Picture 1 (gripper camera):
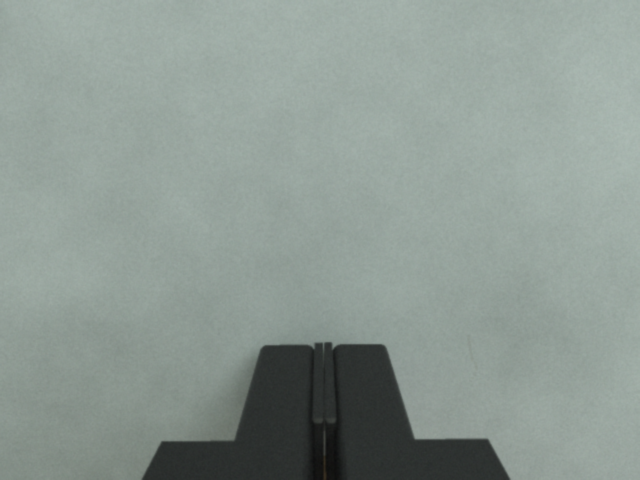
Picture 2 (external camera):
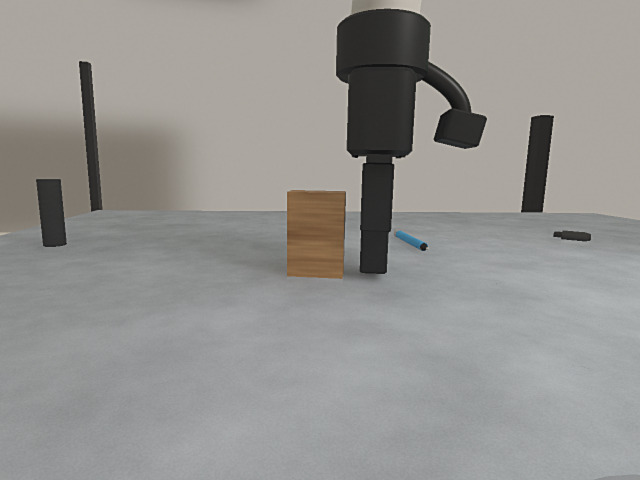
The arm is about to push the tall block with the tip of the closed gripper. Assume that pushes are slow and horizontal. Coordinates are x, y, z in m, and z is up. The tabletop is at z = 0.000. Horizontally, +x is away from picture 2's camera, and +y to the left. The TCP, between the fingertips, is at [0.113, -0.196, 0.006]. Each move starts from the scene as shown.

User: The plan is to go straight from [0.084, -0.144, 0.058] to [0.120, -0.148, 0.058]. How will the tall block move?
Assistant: It starts to tip over.

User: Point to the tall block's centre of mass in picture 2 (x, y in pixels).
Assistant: [316, 233]

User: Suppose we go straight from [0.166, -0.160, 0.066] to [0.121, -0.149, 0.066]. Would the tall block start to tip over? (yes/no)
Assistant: yes

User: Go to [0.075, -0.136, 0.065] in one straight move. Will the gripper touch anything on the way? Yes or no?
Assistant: Yes

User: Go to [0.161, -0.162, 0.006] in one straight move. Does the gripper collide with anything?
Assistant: Yes
